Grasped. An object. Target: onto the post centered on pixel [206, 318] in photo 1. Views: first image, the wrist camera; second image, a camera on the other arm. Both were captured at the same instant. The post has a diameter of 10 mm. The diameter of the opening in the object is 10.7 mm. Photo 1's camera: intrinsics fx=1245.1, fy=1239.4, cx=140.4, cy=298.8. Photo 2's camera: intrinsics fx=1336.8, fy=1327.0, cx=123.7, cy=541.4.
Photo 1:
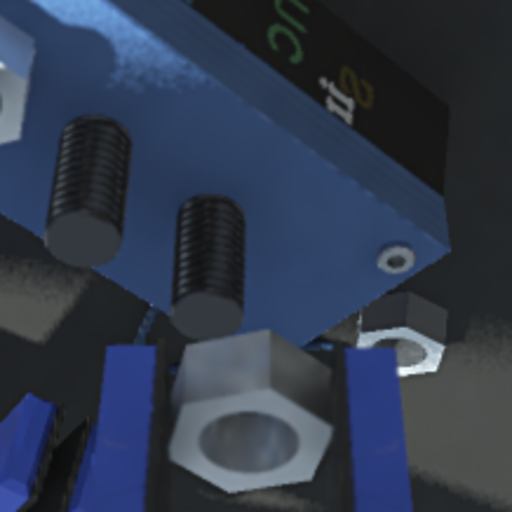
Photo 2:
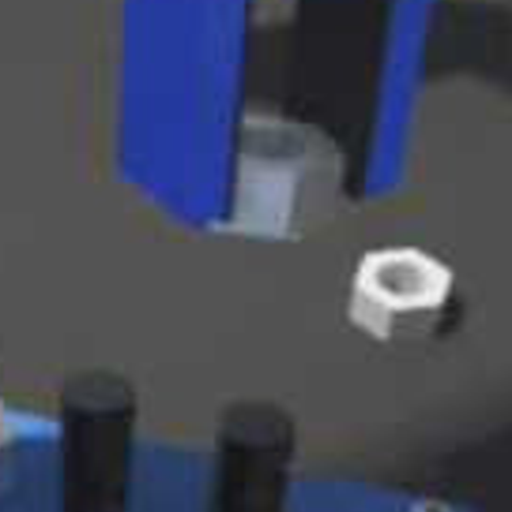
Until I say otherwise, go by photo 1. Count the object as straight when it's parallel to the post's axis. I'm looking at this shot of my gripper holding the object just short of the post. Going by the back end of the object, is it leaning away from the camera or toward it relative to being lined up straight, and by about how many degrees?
Toward the camera, 2°

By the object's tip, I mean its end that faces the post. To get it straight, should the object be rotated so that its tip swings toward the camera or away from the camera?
Toward the camera

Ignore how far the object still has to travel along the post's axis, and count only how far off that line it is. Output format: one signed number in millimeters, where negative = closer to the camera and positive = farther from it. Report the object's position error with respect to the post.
-13.6

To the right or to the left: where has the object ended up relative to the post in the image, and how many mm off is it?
To the right, 5.3 mm

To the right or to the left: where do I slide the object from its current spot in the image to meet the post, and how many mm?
To the left, 5.3 mm

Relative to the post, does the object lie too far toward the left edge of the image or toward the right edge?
It lies too far toward the right edge.
